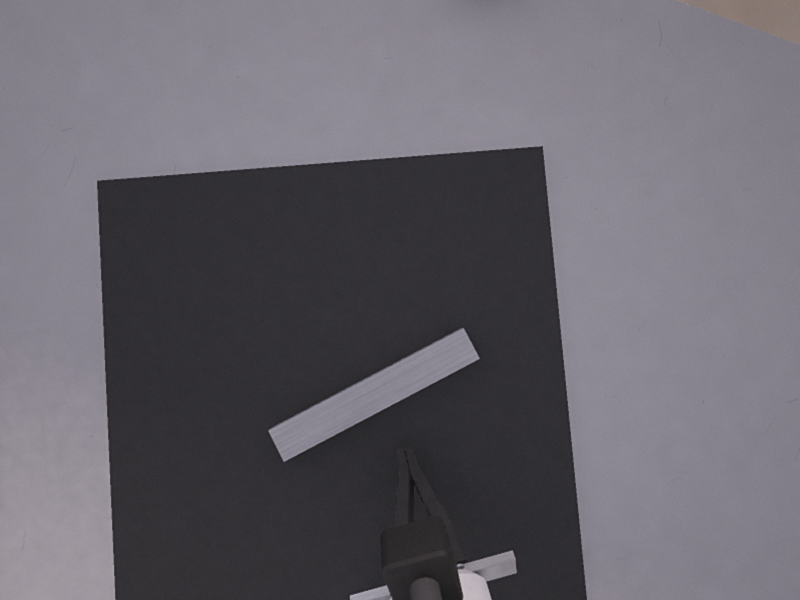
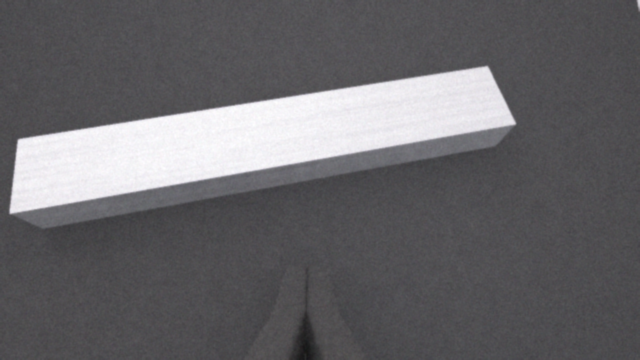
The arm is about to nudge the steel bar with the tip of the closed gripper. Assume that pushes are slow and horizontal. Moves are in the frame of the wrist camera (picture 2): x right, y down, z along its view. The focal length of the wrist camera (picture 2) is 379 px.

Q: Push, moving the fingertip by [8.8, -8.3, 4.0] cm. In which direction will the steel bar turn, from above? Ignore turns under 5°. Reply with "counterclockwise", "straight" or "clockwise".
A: counterclockwise
